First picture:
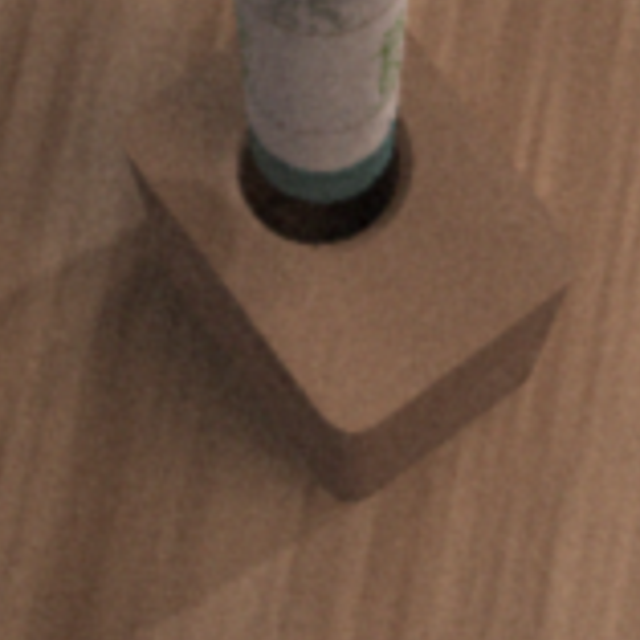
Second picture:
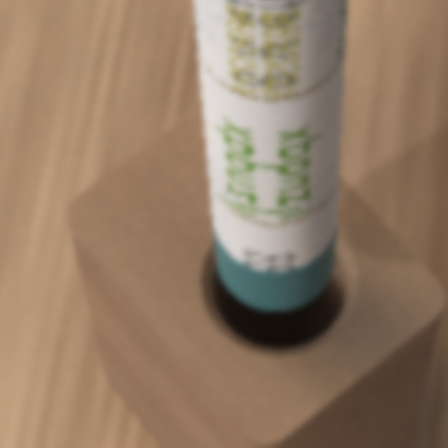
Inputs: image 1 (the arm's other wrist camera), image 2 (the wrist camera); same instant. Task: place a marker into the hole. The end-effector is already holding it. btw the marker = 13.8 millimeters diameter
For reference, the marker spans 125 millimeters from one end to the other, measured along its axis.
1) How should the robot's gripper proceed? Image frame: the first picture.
It's lined up and straight, so guide it straight in.
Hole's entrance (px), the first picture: x=317, y=162
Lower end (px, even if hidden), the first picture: x=321, y=134
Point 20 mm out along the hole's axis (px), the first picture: x=315, y=105
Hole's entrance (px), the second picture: x=279, y=280
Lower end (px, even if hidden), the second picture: x=276, y=257
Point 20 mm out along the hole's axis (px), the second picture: x=279, y=212
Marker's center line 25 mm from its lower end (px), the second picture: x=274, y=163
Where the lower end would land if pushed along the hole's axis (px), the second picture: x=276, y=285
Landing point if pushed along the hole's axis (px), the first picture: x=322, y=157
